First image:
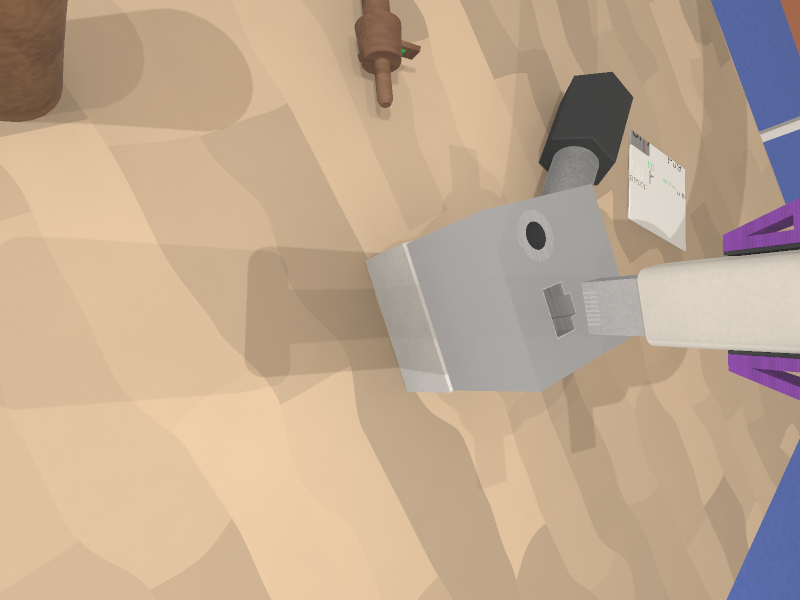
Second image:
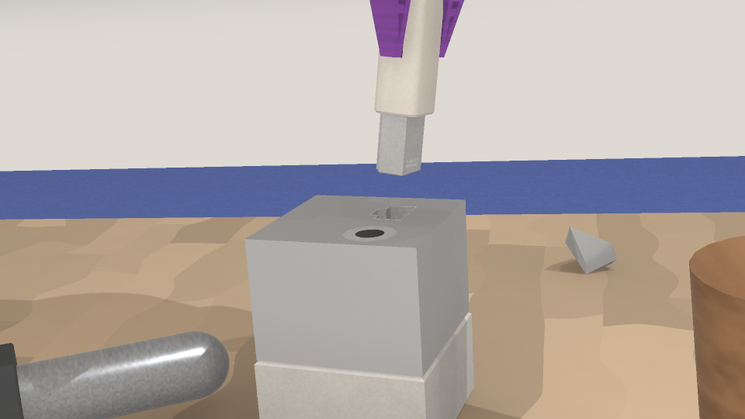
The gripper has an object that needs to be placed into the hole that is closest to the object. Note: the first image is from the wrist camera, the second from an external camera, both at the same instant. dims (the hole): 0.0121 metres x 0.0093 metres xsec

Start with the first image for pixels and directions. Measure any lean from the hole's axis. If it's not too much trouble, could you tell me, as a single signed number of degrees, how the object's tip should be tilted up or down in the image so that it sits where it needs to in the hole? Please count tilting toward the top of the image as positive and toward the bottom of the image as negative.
-6°
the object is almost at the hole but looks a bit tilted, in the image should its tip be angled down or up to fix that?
its tip should be angled down.
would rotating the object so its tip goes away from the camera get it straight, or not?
no
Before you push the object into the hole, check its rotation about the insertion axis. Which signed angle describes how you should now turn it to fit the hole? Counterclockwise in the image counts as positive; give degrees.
+6°
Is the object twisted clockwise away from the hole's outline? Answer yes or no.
Yes
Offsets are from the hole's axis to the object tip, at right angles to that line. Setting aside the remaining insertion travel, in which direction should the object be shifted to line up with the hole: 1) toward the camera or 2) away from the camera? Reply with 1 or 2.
2
